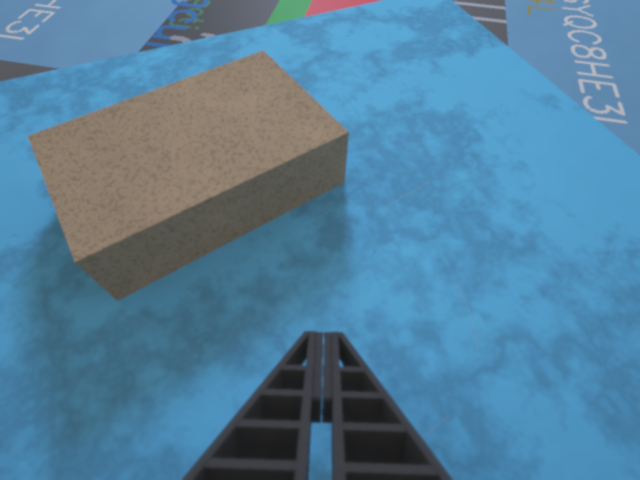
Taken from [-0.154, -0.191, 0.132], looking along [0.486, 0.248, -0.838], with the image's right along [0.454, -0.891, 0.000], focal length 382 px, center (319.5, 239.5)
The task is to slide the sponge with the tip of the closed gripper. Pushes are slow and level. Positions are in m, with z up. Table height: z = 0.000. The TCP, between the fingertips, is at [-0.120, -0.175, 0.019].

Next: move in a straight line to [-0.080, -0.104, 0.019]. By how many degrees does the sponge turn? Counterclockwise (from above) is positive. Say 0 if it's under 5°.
0
